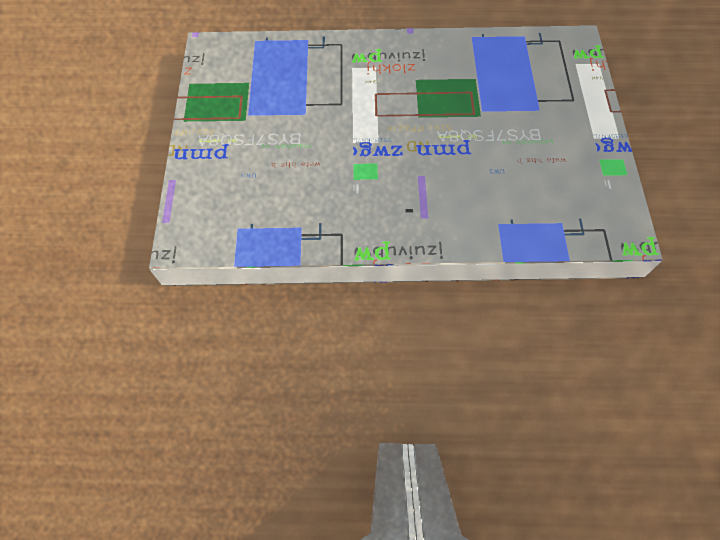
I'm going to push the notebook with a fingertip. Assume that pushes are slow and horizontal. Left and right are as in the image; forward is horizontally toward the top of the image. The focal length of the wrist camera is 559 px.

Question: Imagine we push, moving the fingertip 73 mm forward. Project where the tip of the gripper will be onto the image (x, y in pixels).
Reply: [398, 210]

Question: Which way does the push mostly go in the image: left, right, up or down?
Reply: up

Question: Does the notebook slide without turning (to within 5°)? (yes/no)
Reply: yes

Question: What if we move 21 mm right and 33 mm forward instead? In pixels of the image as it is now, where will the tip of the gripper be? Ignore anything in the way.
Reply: [481, 334]
